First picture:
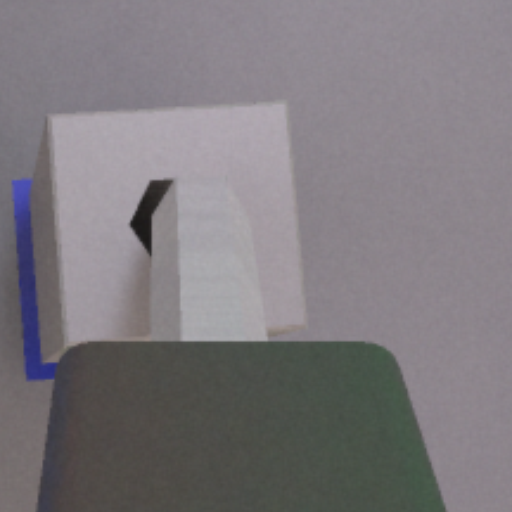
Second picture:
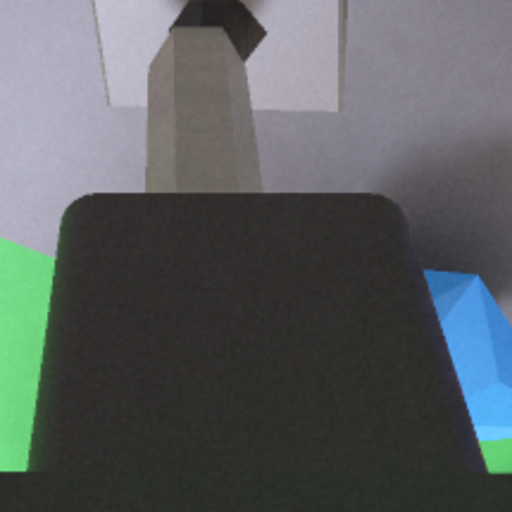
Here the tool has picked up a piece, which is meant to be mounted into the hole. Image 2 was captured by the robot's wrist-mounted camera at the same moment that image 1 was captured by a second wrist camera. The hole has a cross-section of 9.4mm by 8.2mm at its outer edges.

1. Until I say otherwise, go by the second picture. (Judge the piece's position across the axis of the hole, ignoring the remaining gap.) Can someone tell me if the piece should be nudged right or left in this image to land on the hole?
It should be nudged right.
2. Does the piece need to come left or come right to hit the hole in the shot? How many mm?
Right, 1.5 mm
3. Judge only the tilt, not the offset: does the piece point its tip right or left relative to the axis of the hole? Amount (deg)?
left, 4°
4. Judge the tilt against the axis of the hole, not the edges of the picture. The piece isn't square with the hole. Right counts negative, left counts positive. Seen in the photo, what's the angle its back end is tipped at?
-4°
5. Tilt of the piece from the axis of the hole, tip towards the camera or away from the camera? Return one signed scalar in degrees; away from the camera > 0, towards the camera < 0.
27
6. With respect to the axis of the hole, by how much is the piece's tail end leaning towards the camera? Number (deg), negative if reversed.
27
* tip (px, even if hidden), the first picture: [200, 214]
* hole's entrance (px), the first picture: [178, 221]
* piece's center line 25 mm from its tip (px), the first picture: [207, 323]
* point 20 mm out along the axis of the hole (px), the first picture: [207, 193]
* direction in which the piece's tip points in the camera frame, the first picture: [-0.01, -0.37, 0.93]
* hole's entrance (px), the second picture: [217, 31]
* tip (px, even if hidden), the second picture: [197, 65]
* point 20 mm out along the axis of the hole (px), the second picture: [197, 197]
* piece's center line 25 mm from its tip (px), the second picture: [203, 174]
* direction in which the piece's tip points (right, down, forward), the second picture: [-0.01, -0.37, 0.93]
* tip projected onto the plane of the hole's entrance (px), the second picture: [201, 31]
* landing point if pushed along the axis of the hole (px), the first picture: [193, 220]
